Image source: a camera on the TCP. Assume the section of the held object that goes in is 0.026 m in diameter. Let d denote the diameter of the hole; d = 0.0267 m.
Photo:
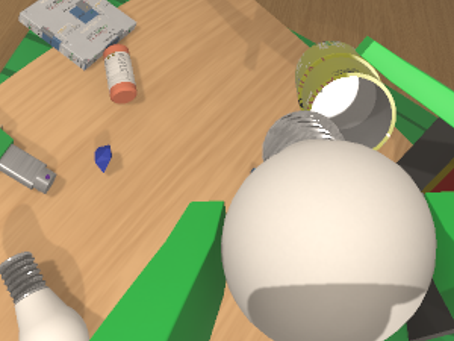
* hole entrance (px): [351, 117]
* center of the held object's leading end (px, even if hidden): [303, 147]
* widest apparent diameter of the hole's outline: 82 px
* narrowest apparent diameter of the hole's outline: 77 px
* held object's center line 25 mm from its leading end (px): [312, 184]
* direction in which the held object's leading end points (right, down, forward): [-0.07, -0.50, 0.86]
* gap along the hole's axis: 6.5 mm
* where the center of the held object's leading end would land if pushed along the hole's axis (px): [302, 140]
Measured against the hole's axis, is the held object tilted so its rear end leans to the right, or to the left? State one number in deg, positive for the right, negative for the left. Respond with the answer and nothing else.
2.4
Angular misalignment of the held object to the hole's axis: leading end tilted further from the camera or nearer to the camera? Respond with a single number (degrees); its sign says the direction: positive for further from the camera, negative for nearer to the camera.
-1.4
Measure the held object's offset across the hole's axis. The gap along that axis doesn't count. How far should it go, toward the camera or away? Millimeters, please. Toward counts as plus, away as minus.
+2.9 mm
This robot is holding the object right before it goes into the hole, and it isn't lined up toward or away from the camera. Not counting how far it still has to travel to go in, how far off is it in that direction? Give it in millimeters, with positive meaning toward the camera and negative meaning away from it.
-2.9 mm
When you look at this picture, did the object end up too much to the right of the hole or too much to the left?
left
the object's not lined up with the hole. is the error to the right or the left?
to the left
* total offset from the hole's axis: 17.8 mm
